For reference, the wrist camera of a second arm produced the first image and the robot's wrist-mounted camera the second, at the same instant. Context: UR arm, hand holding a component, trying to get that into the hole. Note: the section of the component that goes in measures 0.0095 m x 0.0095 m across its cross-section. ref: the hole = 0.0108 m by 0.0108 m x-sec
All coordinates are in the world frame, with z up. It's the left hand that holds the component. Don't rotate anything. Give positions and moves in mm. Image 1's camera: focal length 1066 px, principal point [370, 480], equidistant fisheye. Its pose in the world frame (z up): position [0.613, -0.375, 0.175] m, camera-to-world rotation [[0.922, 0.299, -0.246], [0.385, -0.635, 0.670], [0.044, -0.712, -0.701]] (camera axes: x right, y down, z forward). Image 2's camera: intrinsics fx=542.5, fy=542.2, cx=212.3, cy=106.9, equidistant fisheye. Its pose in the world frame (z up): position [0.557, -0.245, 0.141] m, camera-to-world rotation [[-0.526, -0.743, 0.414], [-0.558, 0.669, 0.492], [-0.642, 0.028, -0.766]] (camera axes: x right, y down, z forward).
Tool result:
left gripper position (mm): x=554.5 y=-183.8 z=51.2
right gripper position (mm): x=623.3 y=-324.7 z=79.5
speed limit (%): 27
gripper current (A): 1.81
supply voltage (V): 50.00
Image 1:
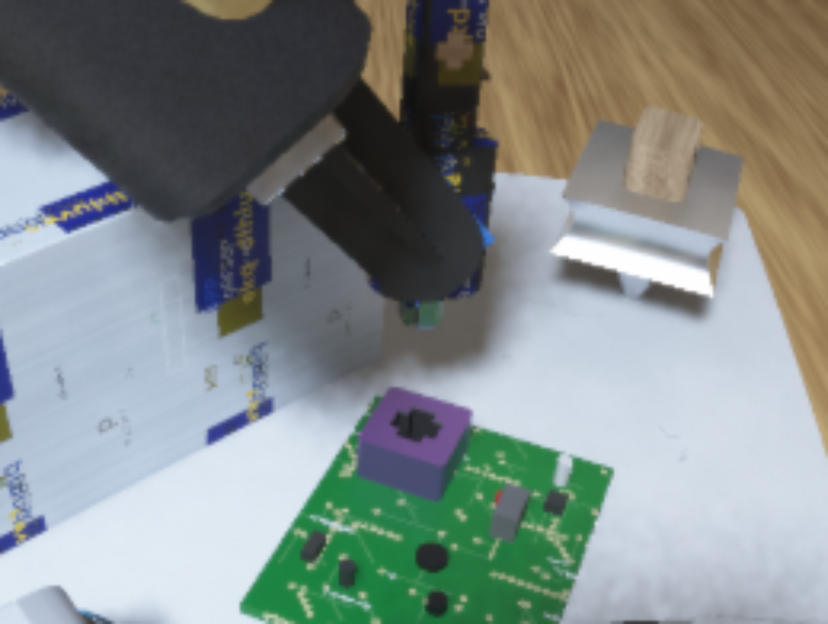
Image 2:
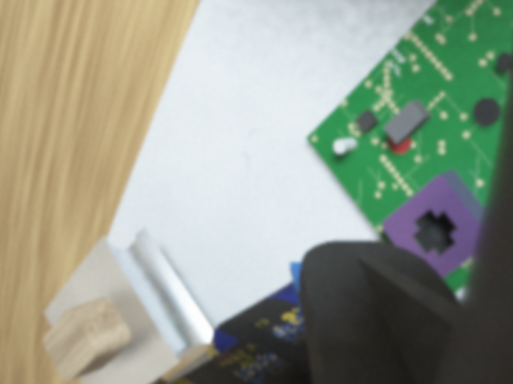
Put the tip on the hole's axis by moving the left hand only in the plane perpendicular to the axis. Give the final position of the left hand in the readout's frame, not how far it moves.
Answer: x=557.6 y=-189.0 z=51.2
